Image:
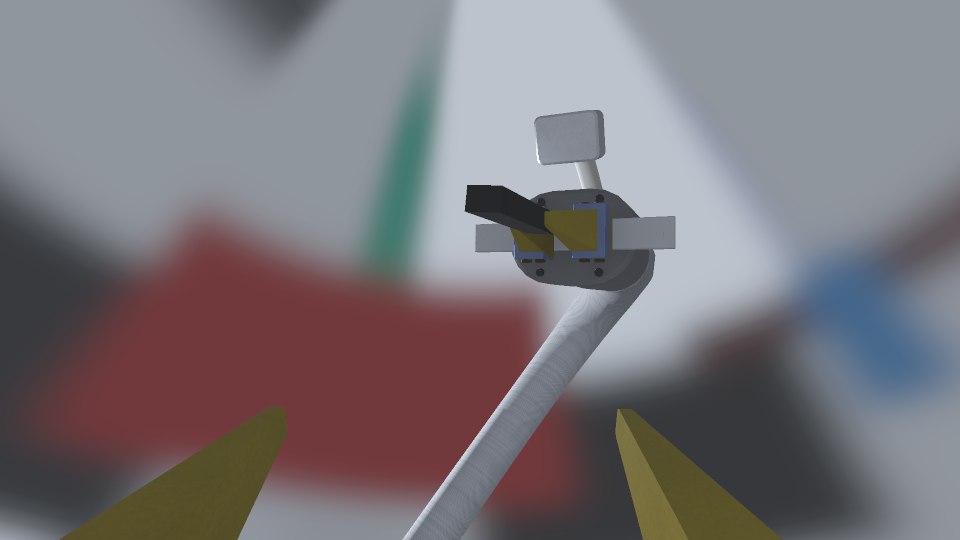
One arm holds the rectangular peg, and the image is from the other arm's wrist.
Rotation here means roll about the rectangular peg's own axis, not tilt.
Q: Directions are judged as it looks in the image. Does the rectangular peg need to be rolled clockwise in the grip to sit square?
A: no

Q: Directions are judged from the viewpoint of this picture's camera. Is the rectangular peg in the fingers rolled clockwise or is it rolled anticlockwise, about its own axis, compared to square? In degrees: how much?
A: clockwise, 5°

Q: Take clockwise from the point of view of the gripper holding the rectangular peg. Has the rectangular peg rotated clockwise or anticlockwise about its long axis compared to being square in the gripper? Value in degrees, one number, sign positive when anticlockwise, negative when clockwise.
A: 5
